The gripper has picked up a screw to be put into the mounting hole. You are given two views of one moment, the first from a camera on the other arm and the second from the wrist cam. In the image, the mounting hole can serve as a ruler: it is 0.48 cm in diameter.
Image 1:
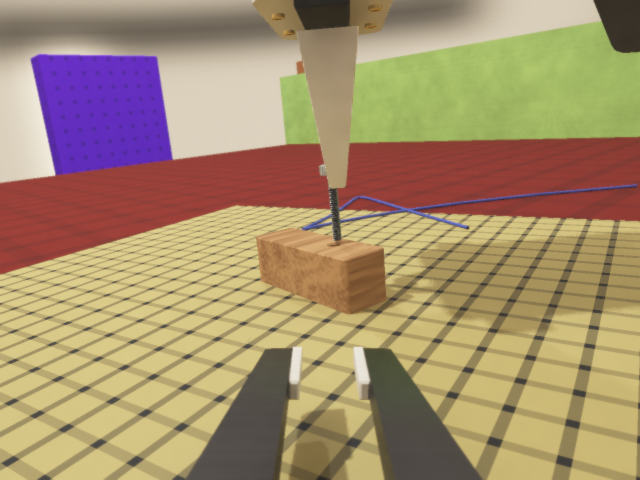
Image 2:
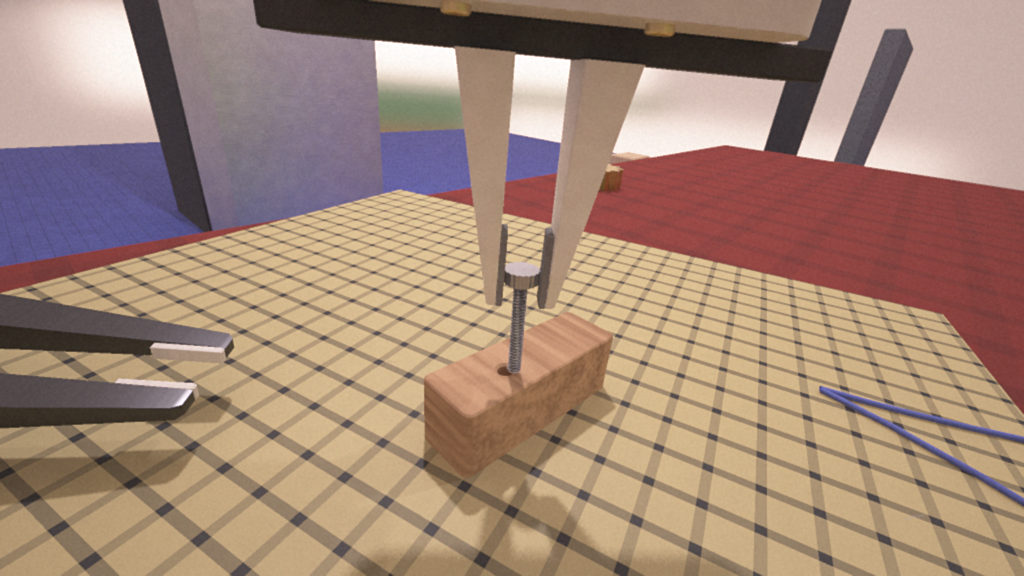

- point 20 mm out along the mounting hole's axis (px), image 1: (330, 197)
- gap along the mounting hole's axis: 1 mm
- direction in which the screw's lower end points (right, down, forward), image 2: [-0.06, 0.90, 0.43]

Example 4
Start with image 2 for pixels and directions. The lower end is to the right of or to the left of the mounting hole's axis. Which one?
right

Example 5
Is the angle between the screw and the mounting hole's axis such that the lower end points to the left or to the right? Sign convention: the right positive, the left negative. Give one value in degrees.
1
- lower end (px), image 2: (514, 369)
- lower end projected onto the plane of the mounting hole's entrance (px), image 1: (337, 242)
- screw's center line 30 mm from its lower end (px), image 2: (521, 275)
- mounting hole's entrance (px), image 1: (333, 244)
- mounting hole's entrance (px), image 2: (505, 369)
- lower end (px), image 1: (337, 240)
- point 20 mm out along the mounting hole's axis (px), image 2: (510, 310)

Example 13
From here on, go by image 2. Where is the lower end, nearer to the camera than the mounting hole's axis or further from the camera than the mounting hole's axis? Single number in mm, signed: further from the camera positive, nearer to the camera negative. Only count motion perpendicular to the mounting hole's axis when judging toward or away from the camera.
-1

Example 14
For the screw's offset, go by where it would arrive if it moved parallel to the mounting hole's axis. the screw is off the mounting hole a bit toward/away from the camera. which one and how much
toward, 1 mm
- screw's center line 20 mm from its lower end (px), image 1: (333, 193)

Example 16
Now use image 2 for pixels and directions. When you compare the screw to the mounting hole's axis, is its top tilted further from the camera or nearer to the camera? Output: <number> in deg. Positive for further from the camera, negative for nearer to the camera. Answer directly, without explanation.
1
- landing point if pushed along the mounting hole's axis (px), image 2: (513, 373)
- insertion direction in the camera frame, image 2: [-0.08, 0.90, 0.44]
